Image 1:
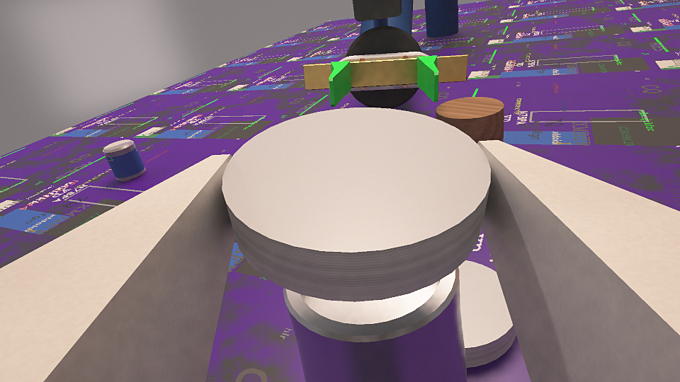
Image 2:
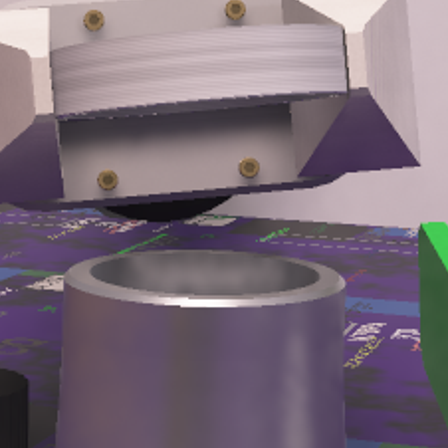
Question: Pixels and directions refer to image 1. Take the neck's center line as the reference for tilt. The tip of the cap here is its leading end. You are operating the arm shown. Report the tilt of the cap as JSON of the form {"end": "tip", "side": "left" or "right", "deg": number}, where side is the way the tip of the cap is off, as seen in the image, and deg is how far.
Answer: {"end": "tip", "side": "left", "deg": 5}
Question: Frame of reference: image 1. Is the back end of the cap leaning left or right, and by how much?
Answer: Right, 5°
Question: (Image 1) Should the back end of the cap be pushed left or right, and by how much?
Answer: Left, 5°
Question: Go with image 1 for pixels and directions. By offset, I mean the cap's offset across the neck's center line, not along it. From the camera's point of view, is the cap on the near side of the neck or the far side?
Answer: The near side.
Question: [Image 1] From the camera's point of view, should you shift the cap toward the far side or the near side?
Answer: The far side
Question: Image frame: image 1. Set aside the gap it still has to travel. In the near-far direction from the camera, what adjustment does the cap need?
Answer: Move it farther from the camera.
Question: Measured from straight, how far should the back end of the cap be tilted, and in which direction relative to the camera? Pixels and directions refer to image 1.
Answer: 7°, away from the camera
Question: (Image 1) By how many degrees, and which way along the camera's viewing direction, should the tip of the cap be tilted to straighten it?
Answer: 7° toward the camera
